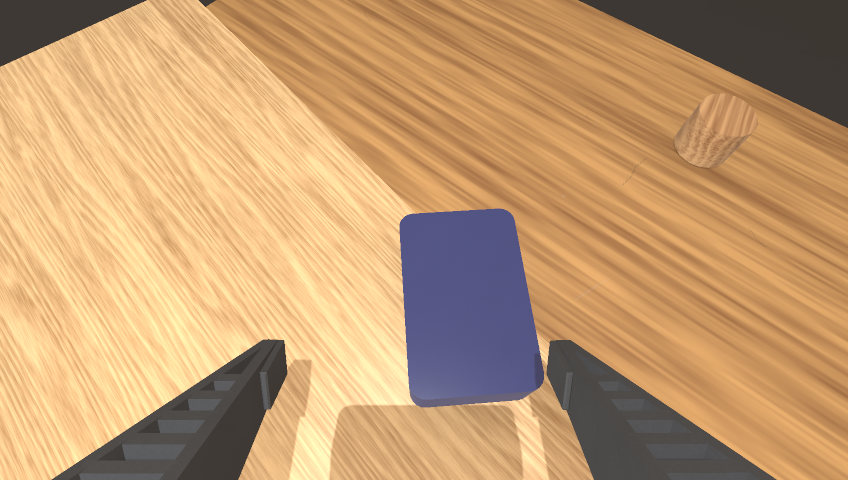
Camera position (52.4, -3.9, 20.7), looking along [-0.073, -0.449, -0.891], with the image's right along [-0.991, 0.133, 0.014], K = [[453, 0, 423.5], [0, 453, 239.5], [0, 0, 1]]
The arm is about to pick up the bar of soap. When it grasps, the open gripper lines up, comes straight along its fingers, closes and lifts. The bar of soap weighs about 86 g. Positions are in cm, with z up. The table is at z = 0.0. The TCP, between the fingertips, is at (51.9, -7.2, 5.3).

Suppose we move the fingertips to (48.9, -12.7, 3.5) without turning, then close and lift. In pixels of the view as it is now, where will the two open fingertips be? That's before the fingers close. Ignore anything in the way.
(368, 229) and (572, 230)

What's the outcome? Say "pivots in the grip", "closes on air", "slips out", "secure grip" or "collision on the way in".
closes on air
